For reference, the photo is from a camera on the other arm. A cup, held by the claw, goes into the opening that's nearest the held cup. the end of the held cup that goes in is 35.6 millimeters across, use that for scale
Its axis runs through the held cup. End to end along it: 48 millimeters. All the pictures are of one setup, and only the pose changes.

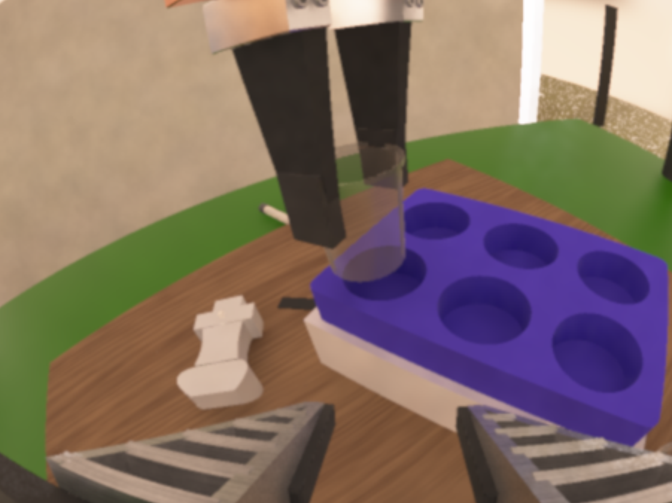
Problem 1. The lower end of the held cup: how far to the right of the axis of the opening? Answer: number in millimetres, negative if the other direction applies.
-6.8
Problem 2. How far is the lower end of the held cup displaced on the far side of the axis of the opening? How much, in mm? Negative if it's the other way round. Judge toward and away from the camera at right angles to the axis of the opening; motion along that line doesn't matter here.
-1.5
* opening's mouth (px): (384, 270)
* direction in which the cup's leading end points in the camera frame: [0.09, 0.71, 0.70]

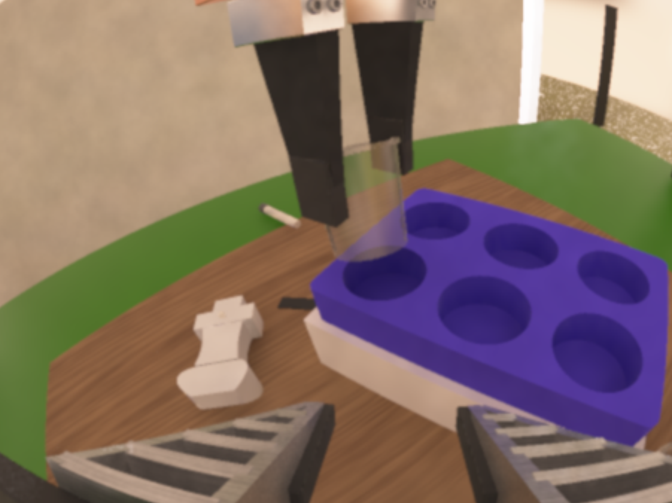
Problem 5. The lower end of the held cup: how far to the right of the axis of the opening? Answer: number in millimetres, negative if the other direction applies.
-4.7
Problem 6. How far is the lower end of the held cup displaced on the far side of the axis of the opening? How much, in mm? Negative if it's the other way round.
4.1
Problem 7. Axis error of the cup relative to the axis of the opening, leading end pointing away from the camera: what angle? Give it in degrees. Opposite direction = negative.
-17
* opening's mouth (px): (384, 270)
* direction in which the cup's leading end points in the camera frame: [0.16, 0.87, 0.47]

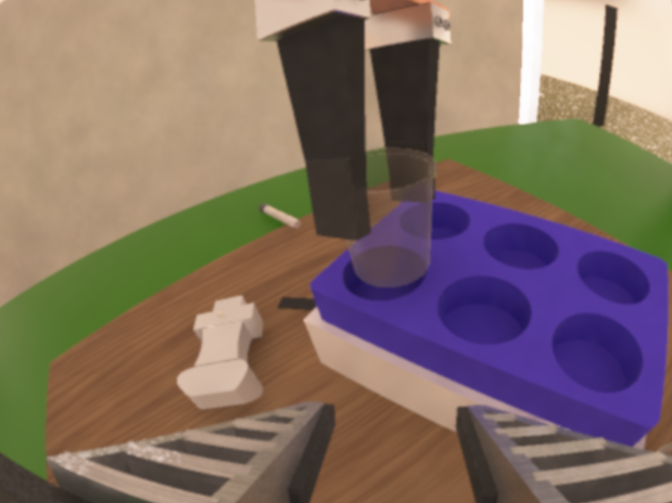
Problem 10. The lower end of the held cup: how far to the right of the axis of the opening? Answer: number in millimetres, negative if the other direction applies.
4.1
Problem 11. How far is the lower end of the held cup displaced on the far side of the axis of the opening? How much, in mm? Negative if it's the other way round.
-3.6
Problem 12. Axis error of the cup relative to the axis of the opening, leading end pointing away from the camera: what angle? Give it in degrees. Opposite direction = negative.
0
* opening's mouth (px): (384, 270)
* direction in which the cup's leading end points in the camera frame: [0.06, 0.71, 0.70]

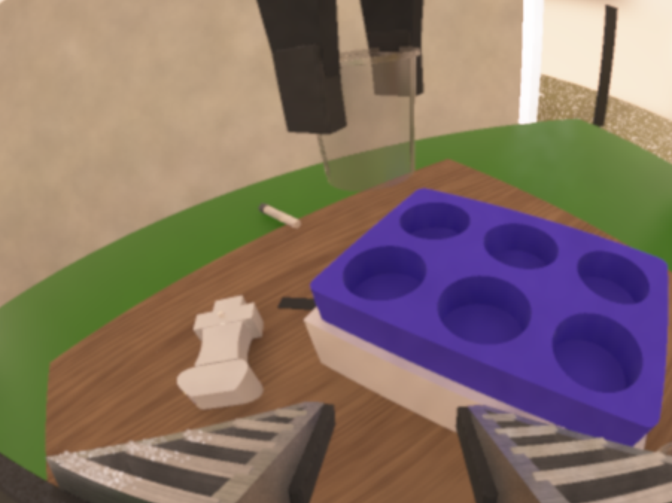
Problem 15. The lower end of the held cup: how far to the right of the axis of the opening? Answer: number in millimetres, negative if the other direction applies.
0.0
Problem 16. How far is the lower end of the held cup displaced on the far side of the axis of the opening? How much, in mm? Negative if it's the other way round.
0.0
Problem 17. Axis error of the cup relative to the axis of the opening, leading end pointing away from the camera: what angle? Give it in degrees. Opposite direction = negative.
0
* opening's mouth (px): (384, 270)
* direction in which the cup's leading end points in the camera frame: [0.06, 0.71, 0.70]

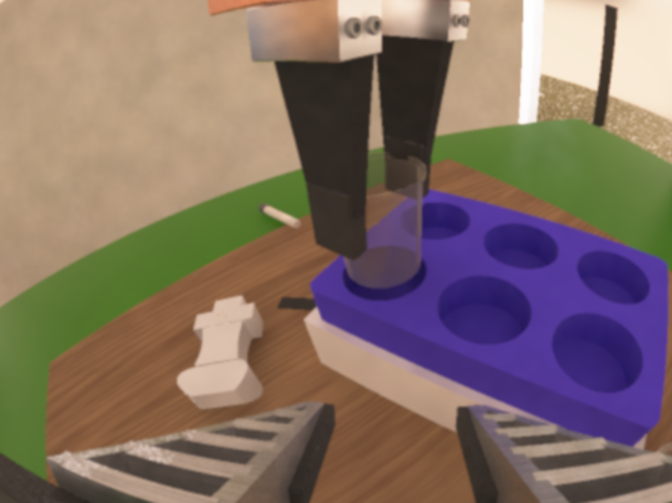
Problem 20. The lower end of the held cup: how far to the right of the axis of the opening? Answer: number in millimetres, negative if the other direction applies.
0.2
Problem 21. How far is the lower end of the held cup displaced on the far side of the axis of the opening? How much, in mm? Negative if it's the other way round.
0.0
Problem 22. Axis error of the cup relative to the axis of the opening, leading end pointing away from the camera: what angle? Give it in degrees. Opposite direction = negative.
0
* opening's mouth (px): (384, 270)
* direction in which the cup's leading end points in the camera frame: [0.06, 0.71, 0.71]

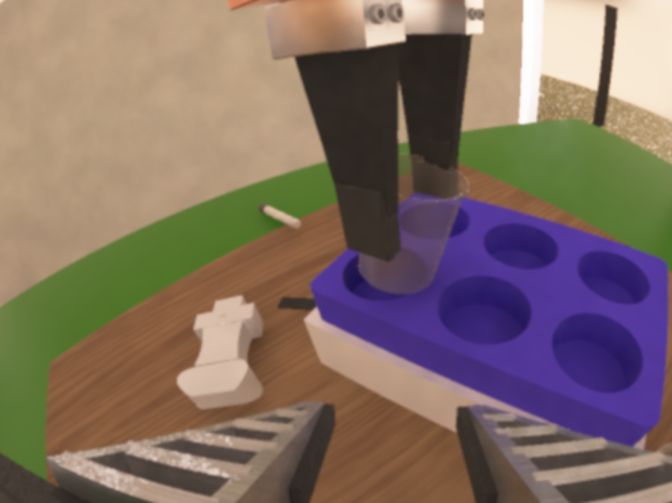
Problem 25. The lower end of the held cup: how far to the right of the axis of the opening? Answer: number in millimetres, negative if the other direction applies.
6.1
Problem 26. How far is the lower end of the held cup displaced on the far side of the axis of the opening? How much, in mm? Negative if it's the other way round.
-6.3
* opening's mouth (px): (384, 270)
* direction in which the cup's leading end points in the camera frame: [-0.17, 0.71, 0.69]

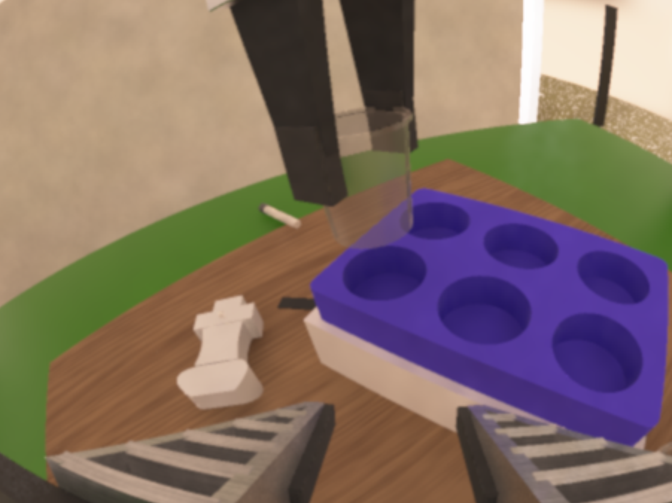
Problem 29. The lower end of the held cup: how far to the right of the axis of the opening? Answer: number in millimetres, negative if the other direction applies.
-2.5
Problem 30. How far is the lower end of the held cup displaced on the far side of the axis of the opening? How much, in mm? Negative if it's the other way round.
-1.1
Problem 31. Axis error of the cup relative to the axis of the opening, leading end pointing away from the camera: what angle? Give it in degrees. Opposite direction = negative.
-2
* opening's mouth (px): (384, 270)
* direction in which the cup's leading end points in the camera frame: [0.10, 0.72, 0.68]

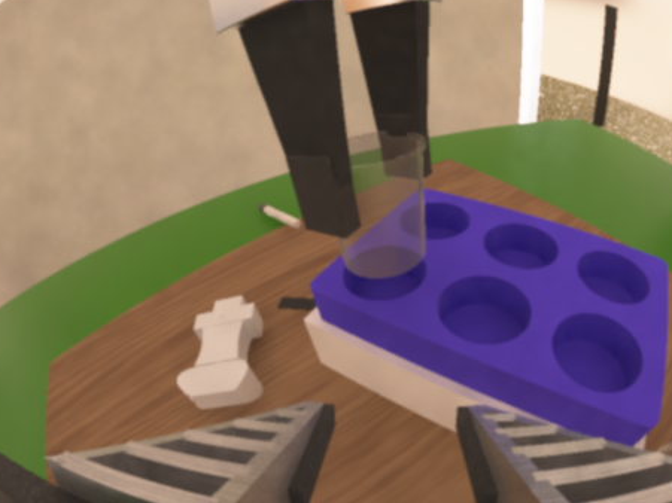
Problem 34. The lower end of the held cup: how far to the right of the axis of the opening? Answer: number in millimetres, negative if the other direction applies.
1.3
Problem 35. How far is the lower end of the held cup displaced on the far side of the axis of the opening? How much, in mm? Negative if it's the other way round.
-10.7
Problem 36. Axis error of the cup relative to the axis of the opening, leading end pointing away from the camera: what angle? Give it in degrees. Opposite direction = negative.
-4
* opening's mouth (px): (384, 270)
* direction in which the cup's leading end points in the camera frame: [0.11, 0.74, 0.66]
